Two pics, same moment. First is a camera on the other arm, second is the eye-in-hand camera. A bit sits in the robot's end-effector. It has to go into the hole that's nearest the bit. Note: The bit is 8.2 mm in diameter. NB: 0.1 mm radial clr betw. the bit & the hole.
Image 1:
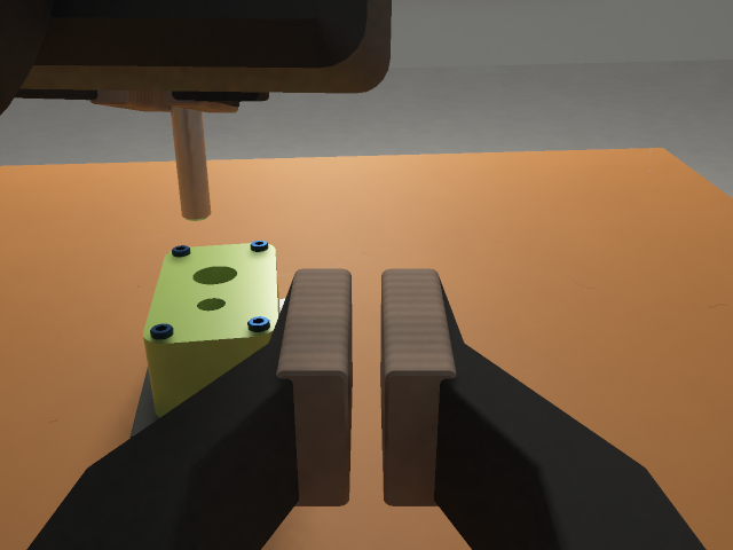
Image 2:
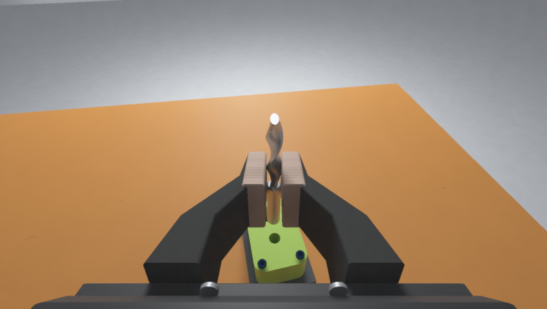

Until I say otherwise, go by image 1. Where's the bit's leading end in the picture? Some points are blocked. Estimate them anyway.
(196, 216)
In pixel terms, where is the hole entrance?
(211, 304)
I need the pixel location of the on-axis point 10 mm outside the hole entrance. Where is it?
(207, 274)
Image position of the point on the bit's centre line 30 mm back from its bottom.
(186, 111)
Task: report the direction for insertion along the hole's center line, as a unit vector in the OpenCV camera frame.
[0.02, 0.91, 0.42]
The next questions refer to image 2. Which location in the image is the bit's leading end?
(273, 219)
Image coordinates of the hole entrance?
(274, 238)
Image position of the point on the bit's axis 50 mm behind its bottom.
(274, 167)
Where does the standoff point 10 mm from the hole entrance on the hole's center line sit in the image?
(274, 231)
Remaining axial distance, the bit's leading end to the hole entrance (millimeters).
28.9 mm
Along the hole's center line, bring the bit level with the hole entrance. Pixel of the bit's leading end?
(274, 241)
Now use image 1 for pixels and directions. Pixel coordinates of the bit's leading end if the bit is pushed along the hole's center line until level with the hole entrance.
(207, 307)
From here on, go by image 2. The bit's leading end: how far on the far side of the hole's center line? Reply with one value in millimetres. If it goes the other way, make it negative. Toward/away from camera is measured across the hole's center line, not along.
-2.3
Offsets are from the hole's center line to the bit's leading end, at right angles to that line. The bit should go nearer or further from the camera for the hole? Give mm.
Further, 2.3 mm.
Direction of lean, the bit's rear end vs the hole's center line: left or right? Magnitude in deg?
right, 1 degree
